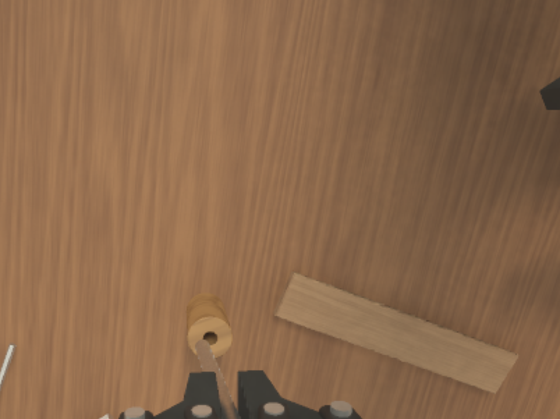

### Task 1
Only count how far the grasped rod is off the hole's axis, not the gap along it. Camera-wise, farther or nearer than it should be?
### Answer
Nearer
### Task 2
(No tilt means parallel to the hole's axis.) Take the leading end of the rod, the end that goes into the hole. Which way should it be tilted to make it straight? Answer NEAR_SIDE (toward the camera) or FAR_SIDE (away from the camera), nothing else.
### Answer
FAR_SIDE
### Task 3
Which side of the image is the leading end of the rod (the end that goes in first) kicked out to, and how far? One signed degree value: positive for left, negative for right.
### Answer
6°
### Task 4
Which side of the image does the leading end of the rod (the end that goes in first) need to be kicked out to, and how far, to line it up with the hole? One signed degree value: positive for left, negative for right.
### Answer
-6°
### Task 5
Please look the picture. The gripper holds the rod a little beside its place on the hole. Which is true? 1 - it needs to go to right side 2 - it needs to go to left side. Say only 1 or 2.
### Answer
1
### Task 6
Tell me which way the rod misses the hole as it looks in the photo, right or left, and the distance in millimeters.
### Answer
Left, 3.5 millimeters
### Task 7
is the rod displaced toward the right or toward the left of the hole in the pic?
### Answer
toward the left
